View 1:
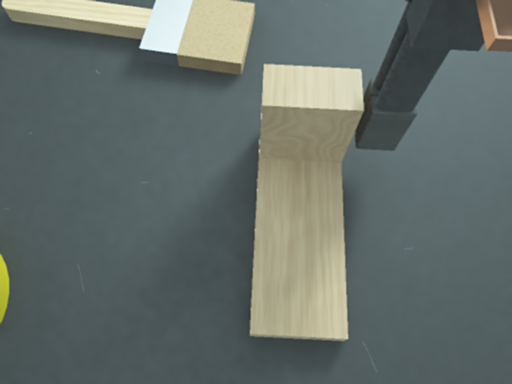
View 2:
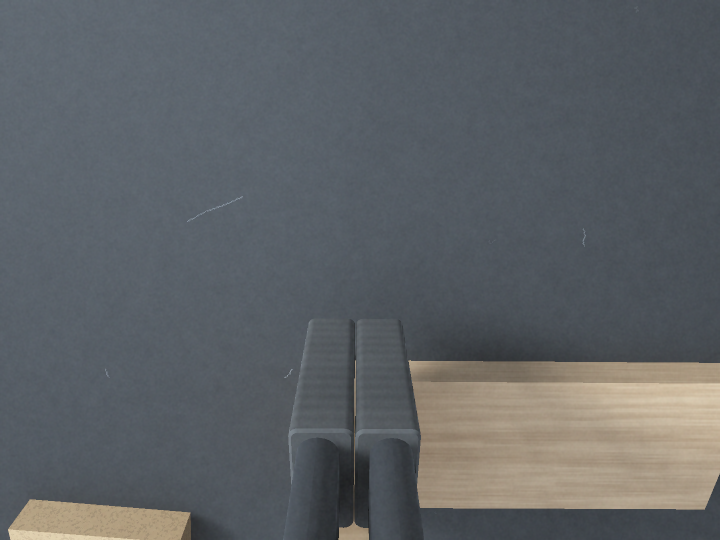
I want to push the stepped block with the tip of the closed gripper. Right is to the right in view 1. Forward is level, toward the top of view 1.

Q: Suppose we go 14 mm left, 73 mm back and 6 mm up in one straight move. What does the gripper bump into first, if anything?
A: Nothing
